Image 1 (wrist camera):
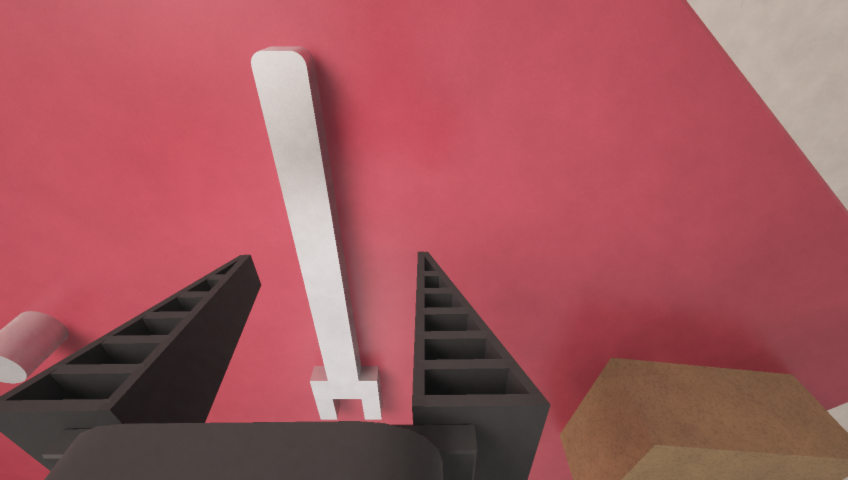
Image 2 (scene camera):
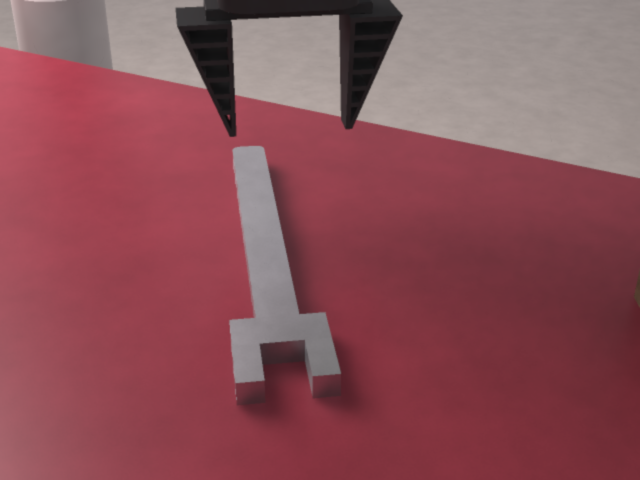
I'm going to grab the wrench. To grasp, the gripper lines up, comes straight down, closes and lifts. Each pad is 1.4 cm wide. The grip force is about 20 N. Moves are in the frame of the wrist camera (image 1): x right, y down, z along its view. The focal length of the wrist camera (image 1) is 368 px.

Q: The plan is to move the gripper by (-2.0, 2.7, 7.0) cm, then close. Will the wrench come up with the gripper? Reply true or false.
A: true

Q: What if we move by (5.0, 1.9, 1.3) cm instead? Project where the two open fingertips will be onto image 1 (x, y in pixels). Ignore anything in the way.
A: (394, 313) and (543, 311)

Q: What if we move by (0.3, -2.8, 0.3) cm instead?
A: (268, 195) and (426, 192)

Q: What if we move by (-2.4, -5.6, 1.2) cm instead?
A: (208, 128) and (357, 125)

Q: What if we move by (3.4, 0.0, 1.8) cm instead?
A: (356, 266) and (499, 264)
